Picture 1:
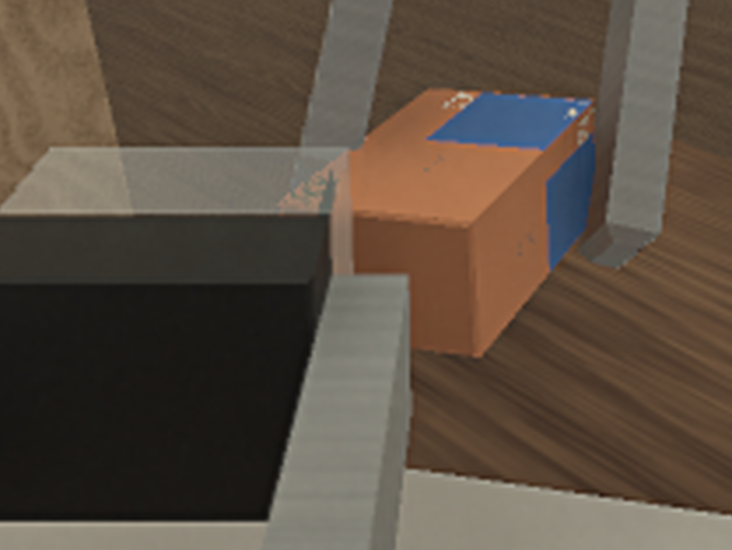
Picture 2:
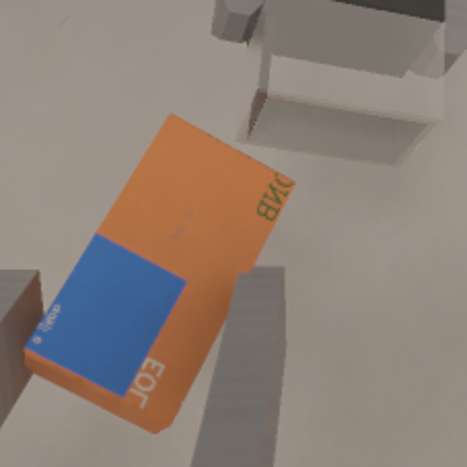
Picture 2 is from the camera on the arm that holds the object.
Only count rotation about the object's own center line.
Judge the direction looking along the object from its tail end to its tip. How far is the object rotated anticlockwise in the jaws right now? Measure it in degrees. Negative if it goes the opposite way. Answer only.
-19

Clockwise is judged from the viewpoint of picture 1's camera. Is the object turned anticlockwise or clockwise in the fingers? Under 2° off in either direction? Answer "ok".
Anticlockwise

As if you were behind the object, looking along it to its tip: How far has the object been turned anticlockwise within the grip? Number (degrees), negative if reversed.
-19
